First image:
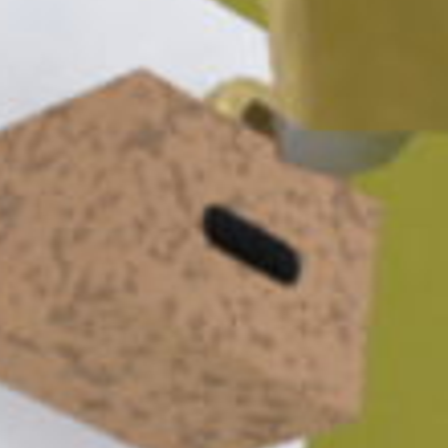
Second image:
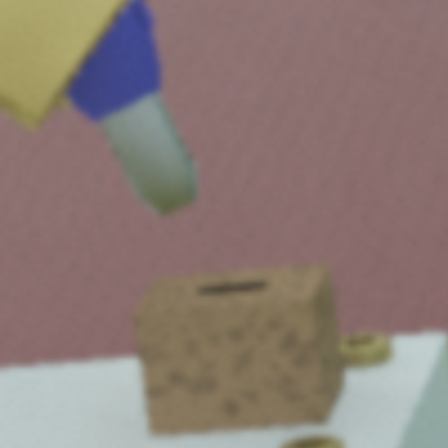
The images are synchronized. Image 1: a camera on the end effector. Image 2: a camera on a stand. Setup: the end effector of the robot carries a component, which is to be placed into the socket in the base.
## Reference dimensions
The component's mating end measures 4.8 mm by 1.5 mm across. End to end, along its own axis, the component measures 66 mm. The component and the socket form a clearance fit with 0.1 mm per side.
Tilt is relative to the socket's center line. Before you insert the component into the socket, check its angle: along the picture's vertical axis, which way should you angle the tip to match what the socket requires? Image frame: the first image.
Up
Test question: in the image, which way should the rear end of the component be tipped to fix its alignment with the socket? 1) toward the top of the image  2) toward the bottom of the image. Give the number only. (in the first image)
2
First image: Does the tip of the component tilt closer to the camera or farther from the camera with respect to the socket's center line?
farther
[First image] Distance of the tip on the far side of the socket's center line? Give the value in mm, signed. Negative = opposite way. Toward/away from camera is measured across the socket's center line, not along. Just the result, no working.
-2.2
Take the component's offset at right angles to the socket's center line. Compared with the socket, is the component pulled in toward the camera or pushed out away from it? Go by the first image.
Pulled in
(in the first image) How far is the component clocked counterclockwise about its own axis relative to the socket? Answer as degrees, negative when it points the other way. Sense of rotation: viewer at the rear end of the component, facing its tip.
0
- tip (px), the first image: (311, 162)
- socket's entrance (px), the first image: (251, 245)
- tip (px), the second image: (179, 208)
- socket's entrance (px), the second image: (232, 288)
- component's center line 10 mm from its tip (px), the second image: (116, 83)
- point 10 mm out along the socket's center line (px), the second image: (214, 152)
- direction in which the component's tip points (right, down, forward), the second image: [0.45, 0.89, 0.04]
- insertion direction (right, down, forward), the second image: [0.17, 0.95, 0.27]
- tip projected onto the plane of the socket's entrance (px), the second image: (190, 291)
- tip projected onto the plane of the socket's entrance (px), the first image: (194, 209)
